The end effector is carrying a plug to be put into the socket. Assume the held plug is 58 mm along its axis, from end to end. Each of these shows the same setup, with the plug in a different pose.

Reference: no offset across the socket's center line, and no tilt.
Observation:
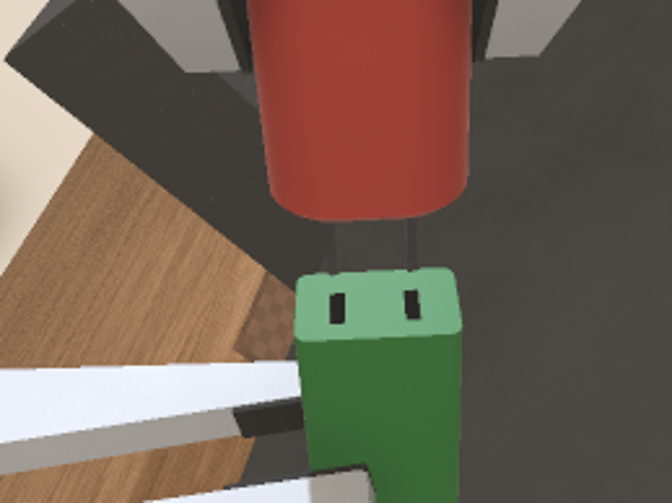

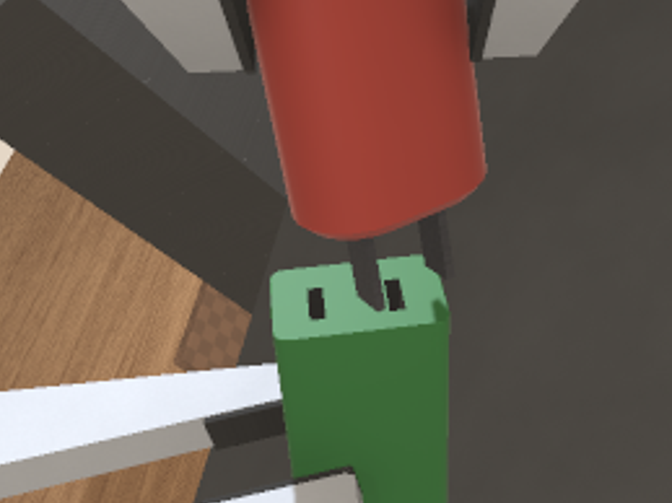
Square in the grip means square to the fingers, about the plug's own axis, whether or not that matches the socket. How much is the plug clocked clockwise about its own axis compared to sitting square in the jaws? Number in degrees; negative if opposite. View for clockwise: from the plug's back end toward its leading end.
-29

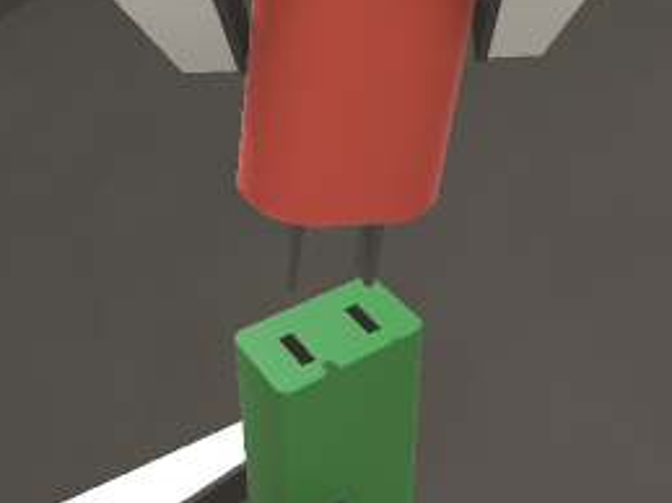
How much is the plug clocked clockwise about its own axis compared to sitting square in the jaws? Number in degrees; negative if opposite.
-16

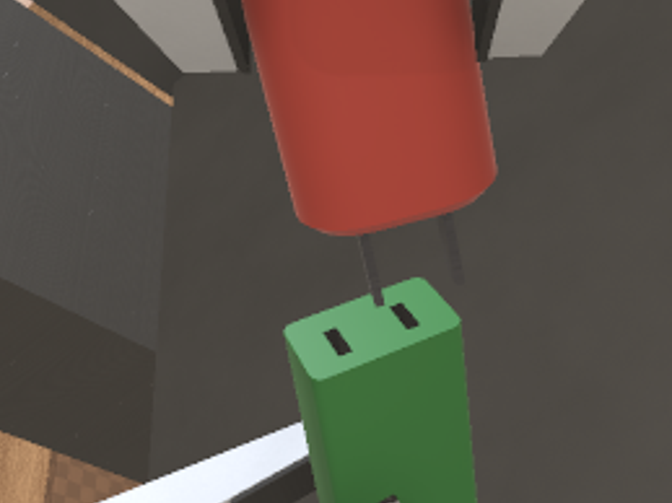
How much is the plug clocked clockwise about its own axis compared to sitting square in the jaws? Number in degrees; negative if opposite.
-8

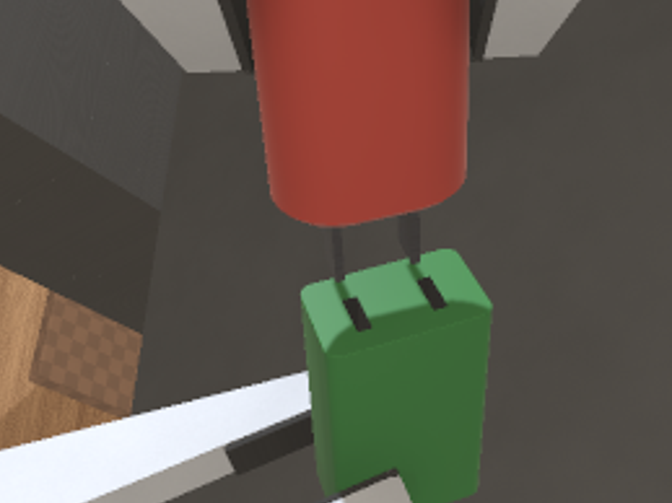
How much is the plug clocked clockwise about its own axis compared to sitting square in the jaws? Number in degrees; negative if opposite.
-15

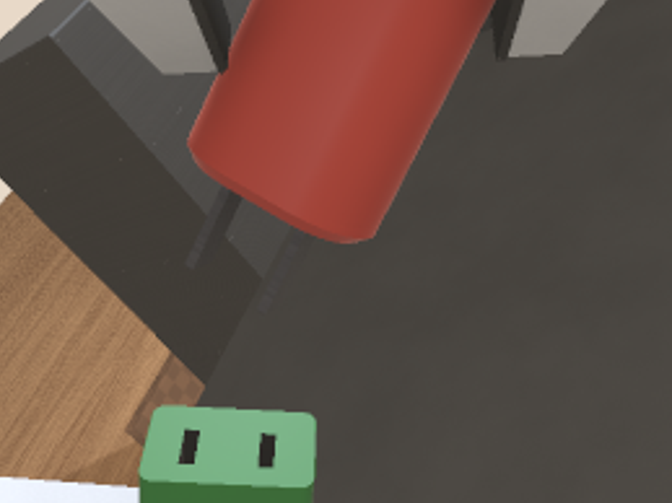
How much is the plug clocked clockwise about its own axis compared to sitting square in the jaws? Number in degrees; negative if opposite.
19

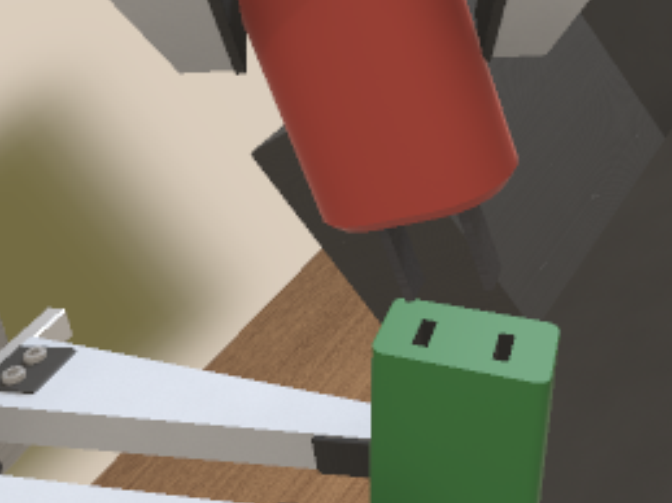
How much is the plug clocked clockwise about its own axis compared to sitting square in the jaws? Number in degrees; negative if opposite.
20

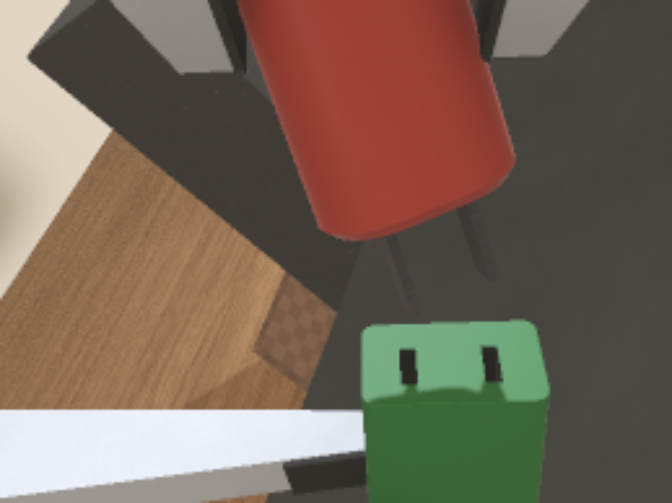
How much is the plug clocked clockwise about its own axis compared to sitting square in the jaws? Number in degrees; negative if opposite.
-14
